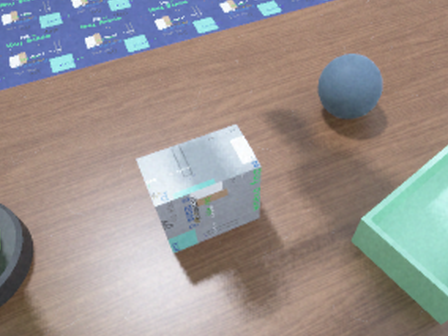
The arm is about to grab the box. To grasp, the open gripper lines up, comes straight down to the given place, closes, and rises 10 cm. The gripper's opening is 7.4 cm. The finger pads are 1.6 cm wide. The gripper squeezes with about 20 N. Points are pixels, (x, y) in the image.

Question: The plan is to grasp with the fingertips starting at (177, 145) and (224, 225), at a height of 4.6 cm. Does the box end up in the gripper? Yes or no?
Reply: Yes
